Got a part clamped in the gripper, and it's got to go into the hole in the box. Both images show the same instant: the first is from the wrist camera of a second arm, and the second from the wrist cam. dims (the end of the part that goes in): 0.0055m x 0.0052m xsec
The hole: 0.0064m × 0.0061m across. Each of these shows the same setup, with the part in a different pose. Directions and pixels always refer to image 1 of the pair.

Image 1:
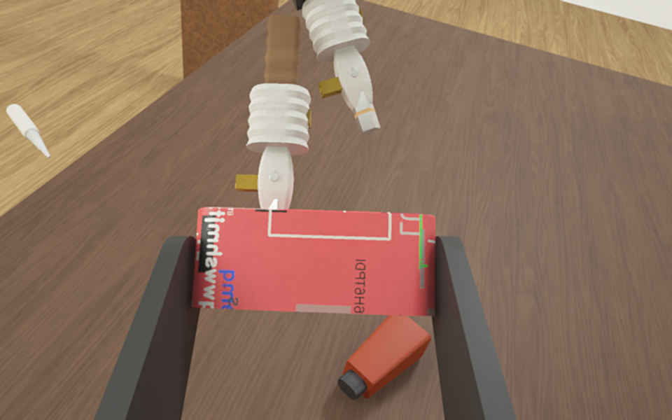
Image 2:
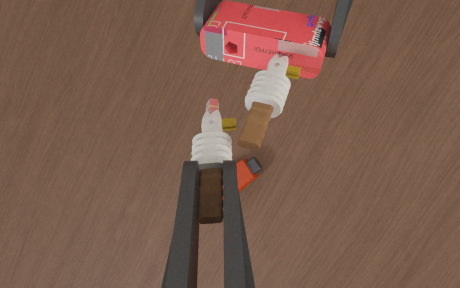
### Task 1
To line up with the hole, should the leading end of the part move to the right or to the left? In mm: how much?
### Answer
Right, 0.4 mm

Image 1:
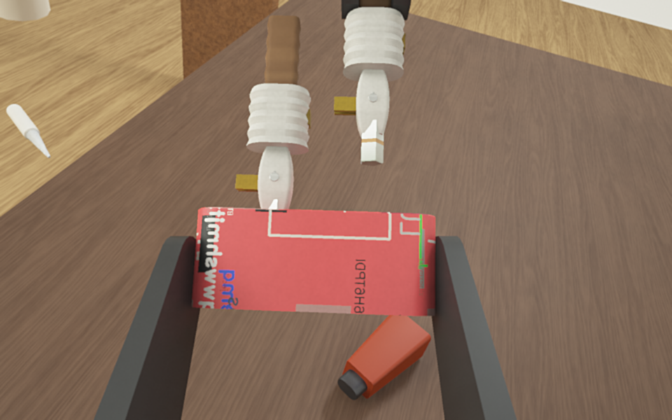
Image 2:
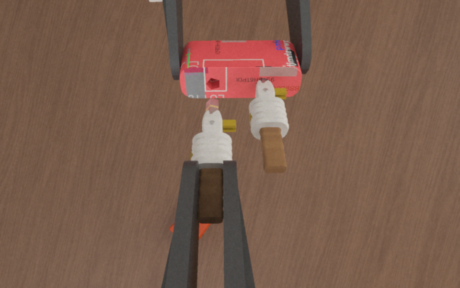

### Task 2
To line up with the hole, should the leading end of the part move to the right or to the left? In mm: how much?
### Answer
0.0 mm

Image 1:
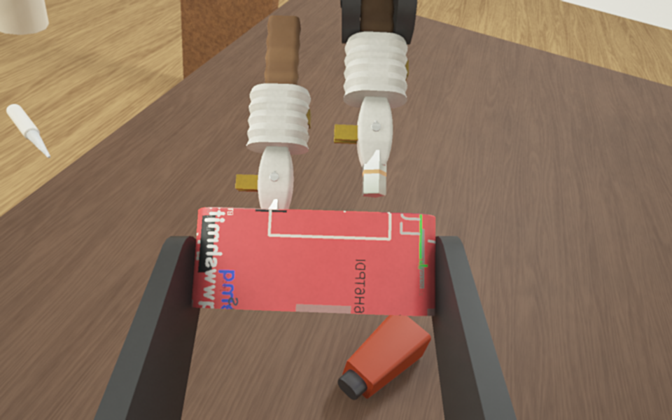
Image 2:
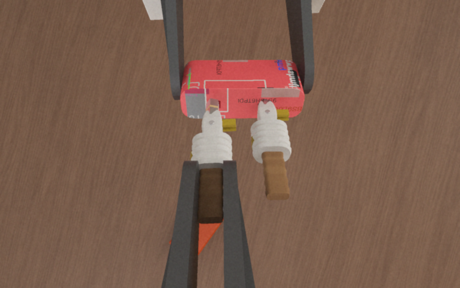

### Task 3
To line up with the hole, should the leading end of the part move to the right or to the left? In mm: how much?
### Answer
Left, 0.7 mm

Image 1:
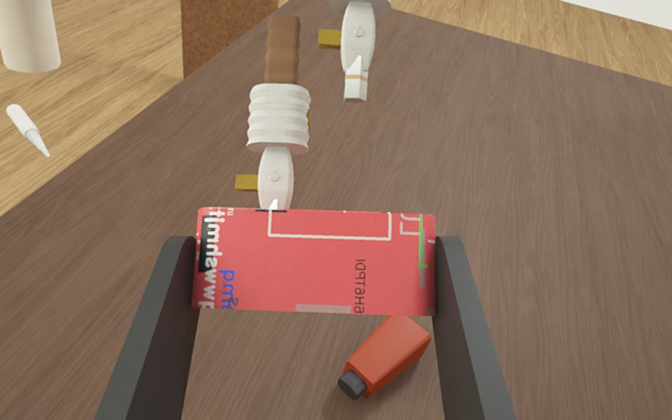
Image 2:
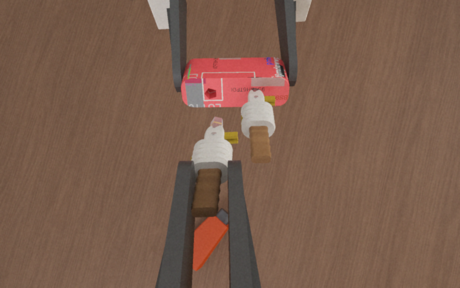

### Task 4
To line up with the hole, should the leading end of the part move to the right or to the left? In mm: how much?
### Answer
Right, 4.4 mm

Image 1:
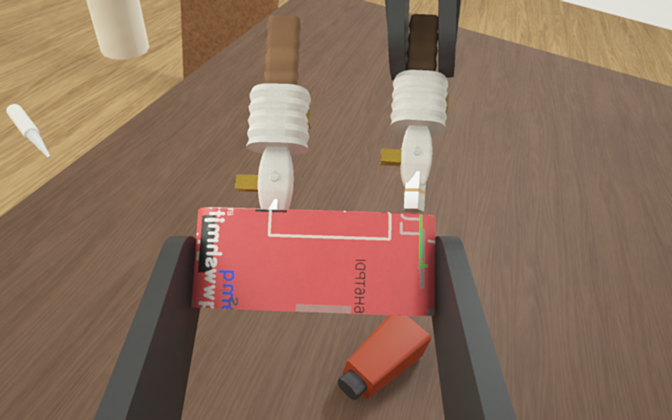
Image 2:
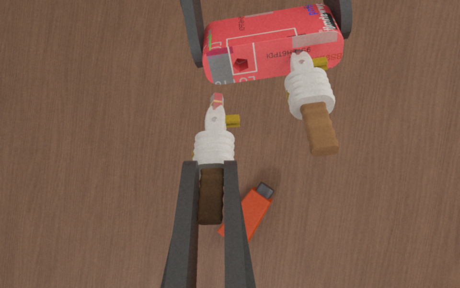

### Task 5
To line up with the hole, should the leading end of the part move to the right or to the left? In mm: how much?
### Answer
Left, 10.4 mm

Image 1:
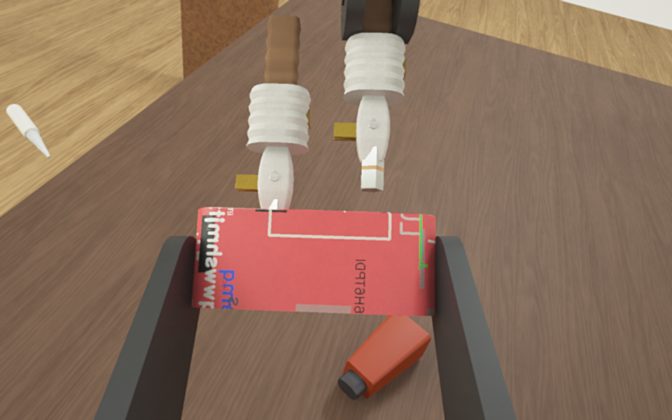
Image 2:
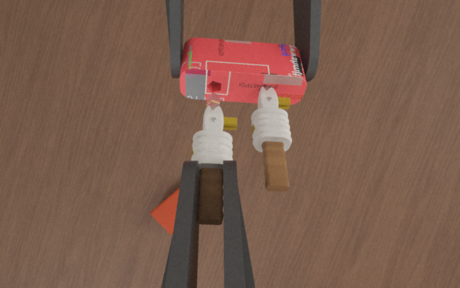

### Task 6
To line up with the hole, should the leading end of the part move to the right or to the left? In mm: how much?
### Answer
Left, 0.2 mm
